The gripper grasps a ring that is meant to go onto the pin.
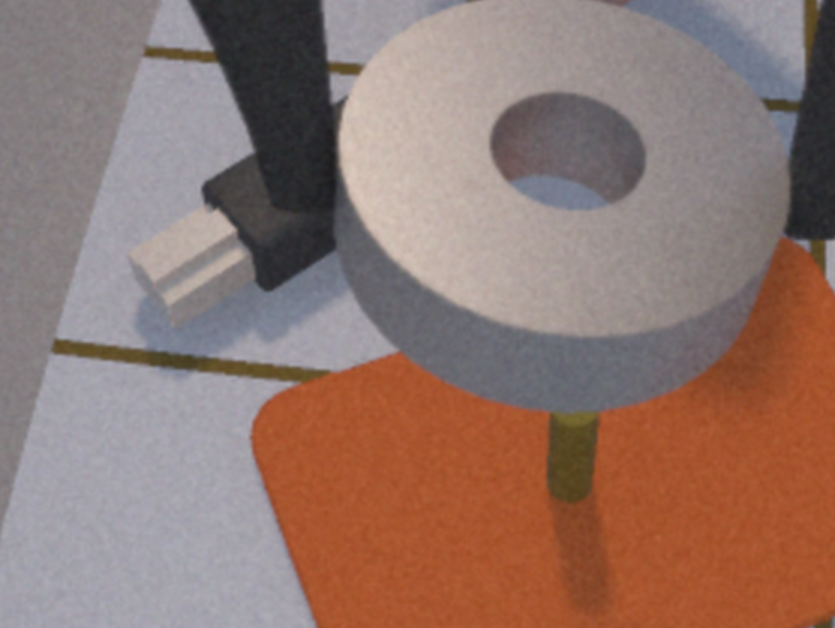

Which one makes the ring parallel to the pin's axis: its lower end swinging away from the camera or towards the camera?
away
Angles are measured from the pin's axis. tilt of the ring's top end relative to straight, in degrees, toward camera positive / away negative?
-5°
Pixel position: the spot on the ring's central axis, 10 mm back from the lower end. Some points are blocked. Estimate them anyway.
(563, 170)
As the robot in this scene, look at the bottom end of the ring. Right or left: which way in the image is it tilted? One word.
left
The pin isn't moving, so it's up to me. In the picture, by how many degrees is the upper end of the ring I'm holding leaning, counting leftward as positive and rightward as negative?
-6°
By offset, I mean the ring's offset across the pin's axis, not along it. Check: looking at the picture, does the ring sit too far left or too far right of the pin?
Too far left
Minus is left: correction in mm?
4.0 mm
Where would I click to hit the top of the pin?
(575, 403)
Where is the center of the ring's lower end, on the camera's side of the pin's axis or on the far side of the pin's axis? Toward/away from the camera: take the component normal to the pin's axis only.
camera's side
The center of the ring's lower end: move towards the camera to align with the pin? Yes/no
no
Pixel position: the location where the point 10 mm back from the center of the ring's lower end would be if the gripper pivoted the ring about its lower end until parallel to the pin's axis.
(552, 175)
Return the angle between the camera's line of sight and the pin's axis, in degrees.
29
